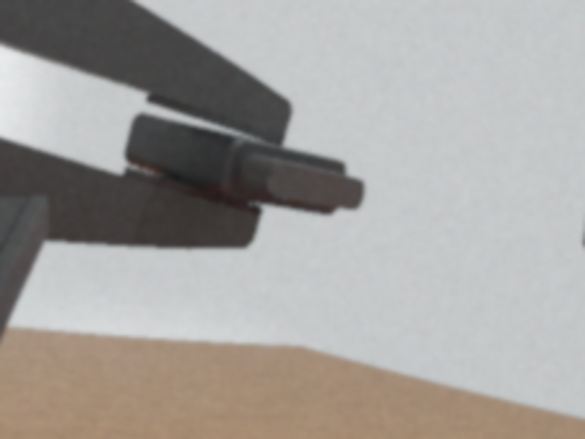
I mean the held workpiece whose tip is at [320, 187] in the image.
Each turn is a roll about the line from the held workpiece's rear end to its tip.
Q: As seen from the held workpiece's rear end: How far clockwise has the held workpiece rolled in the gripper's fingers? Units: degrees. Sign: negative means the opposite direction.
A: +4
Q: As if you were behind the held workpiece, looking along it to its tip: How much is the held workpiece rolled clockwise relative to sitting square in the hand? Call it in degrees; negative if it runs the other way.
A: +4
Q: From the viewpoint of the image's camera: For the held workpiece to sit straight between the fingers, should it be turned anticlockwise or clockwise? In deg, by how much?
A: Clockwise, 4 deg
